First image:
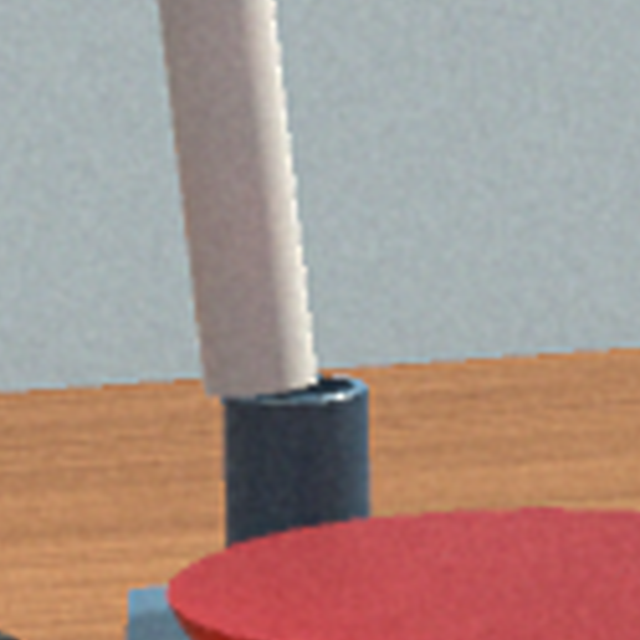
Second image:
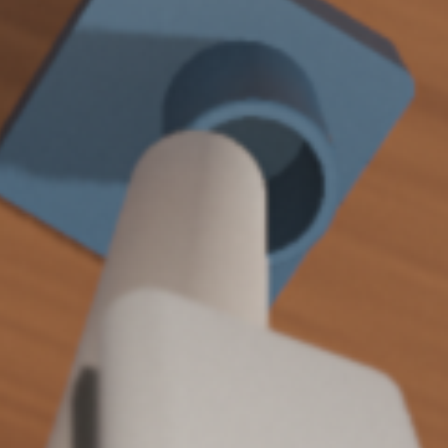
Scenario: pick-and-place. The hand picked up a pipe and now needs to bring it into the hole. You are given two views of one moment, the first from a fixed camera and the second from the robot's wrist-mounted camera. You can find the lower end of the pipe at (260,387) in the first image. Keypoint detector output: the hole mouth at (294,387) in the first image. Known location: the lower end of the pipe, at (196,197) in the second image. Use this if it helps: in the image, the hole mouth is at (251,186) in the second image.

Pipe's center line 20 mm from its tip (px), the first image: (242,238)
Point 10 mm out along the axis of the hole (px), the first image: (292,313)
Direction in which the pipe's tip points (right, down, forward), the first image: [0.14, 0.96, 0.23]
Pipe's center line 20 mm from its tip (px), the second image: (190,240)
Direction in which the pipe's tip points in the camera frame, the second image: [0.11, -0.17, 0.98]
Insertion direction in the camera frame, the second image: [0.06, -0.25, 0.97]
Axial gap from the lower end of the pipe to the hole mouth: 1 mm
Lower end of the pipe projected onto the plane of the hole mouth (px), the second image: (196,195)
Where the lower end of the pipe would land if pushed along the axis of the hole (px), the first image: (260,394)
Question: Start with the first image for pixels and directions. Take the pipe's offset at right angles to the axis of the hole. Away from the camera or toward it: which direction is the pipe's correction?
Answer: Away from the camera.
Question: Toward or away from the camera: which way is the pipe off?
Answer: Toward the camera
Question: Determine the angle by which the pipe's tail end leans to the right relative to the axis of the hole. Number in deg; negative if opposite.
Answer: -4.9
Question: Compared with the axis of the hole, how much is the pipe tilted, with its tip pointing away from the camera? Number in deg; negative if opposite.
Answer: -2.5
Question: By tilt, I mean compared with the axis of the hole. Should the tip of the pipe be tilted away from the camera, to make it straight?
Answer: Yes
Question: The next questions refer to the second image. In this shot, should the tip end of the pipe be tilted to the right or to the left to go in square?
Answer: It should be tilted to the left.
